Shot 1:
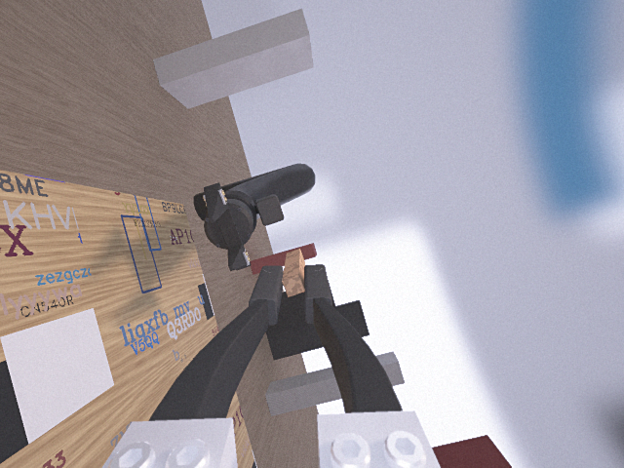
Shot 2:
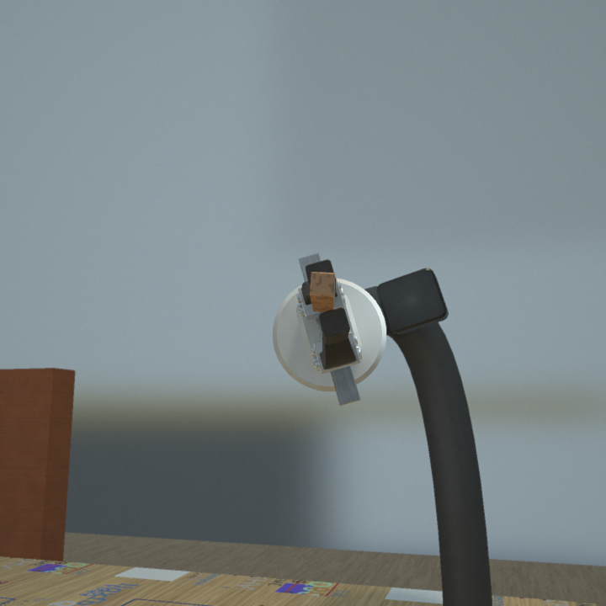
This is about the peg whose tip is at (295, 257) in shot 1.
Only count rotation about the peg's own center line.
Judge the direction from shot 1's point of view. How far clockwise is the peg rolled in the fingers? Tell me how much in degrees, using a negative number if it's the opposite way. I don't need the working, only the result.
-19
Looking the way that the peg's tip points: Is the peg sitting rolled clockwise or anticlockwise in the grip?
anticlockwise
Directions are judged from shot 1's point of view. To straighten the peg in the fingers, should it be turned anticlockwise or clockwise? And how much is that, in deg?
clockwise, 19°
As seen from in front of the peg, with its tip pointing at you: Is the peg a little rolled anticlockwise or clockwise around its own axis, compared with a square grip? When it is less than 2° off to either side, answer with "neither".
clockwise
